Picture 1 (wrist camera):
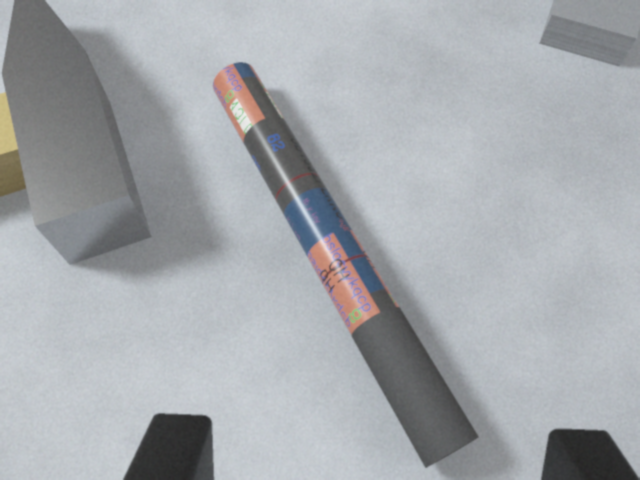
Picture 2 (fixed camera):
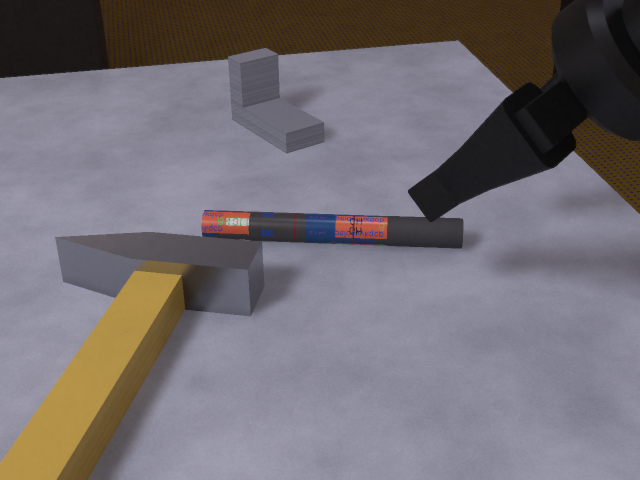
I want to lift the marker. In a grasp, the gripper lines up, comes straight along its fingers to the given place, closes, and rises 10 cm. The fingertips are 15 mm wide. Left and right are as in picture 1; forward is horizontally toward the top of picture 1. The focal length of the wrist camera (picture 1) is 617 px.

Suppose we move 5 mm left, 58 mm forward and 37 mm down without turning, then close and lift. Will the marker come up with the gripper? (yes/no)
no

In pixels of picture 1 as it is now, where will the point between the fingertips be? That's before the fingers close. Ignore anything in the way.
(341, 260)
